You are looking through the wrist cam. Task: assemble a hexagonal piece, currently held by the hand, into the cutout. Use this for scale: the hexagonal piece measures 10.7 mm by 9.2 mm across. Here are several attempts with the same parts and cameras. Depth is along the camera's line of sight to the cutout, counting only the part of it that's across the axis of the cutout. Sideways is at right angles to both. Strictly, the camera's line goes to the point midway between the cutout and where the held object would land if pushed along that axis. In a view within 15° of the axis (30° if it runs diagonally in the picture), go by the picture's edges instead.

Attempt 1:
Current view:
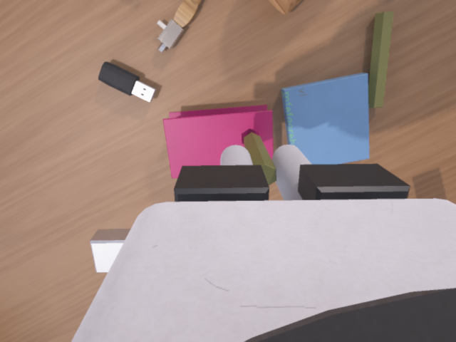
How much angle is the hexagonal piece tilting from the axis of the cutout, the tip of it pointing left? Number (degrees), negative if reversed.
0
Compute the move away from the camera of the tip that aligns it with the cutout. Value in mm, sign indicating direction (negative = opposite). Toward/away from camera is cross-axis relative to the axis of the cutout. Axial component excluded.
-0.2
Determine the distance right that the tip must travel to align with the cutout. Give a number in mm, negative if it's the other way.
-0.4

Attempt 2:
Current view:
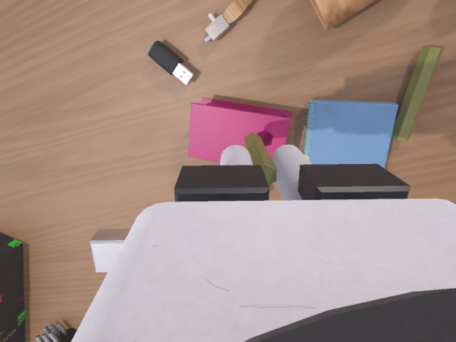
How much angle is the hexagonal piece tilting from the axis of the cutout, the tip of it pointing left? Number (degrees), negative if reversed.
13
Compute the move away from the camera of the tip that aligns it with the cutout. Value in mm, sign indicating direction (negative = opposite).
1.5
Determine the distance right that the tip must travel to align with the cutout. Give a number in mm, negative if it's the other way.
5.9

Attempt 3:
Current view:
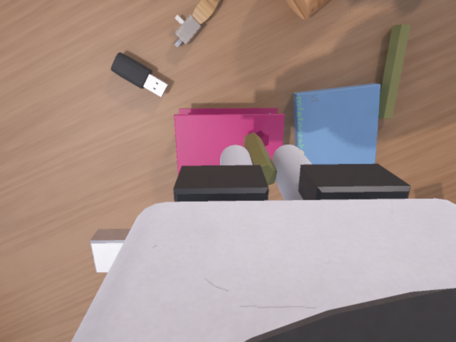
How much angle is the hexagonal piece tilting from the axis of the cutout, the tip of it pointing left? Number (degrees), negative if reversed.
0
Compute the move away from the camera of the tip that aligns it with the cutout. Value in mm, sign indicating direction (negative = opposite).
3.1
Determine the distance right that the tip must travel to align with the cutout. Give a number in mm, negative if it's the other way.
4.6

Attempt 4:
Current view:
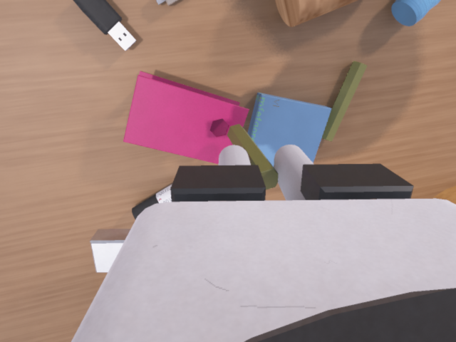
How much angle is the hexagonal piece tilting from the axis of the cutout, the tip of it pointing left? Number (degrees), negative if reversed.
1
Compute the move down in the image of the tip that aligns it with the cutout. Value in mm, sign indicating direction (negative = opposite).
-0.5
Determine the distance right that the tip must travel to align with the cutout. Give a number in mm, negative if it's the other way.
-7.7
